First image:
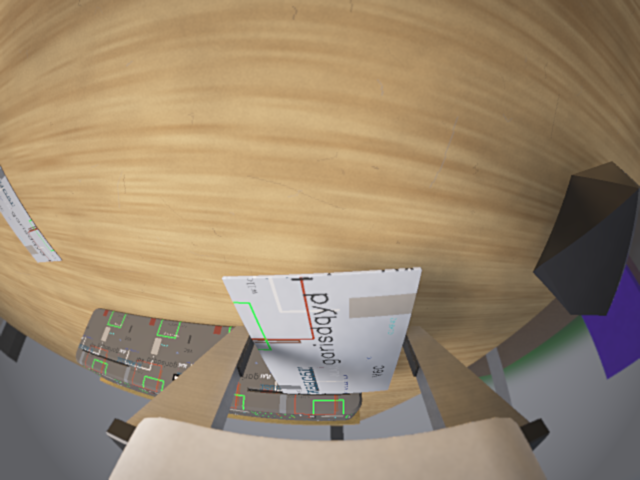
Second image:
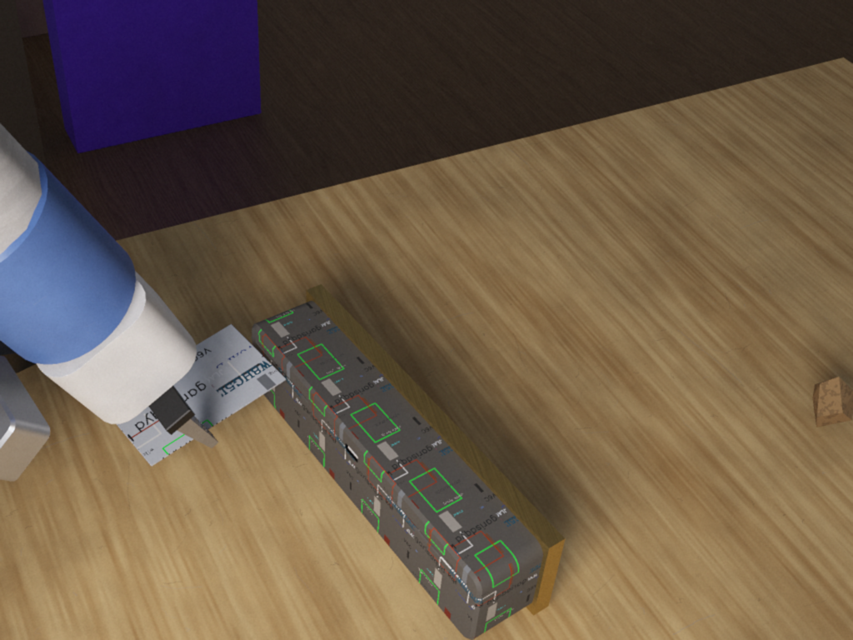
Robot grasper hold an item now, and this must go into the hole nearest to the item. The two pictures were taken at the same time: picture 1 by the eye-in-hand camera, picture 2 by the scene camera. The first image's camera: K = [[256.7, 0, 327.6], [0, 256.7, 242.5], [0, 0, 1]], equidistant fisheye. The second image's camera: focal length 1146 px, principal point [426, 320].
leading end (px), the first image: [335, 392]
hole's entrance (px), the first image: [298, 392]
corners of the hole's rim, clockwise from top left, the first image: [250, 388], [347, 391], [348, 393], [250, 390]
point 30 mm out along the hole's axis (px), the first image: [290, 378]
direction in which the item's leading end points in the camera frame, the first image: [0.07, 0.80, 0.59]
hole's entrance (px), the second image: [281, 370]
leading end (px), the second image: [258, 351]
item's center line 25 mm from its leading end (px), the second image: [220, 374]
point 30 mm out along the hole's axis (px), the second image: [233, 391]
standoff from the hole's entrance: 3.2 mm
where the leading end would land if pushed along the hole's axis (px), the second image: [263, 349]
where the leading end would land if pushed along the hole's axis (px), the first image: [335, 394]

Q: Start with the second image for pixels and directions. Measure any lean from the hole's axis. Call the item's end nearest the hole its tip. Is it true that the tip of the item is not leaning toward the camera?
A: No

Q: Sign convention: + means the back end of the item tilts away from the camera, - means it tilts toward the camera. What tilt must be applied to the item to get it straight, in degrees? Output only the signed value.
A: -3.6

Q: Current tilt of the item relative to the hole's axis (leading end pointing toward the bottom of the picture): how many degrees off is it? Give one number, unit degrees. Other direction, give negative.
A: -8.6

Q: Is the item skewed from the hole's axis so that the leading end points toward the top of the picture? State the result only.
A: yes

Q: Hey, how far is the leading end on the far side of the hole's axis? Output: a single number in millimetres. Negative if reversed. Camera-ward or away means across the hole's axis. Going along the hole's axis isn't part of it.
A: 12.5

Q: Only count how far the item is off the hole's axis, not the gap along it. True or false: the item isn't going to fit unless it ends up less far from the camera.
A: True

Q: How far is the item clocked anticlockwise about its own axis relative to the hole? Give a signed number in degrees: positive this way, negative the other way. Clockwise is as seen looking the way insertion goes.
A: -0.6
